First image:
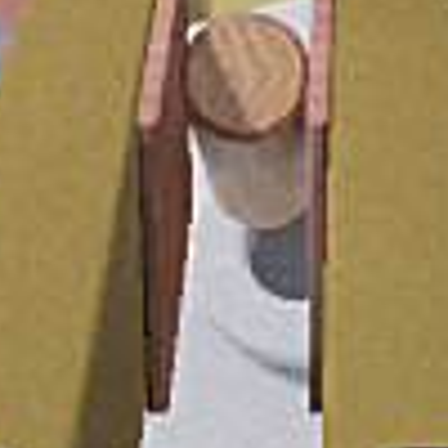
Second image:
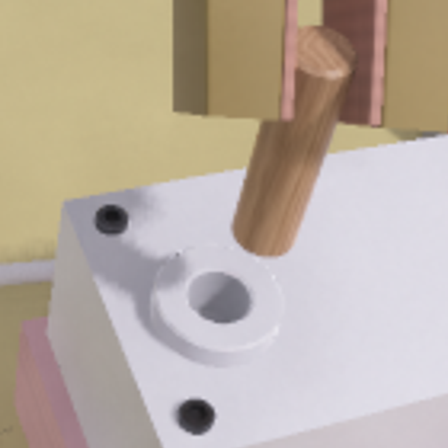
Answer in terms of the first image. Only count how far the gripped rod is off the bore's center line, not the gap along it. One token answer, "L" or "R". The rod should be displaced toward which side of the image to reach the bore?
R
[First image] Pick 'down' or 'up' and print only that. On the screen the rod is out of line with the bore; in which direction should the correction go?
down
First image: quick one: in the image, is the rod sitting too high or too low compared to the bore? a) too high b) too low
a
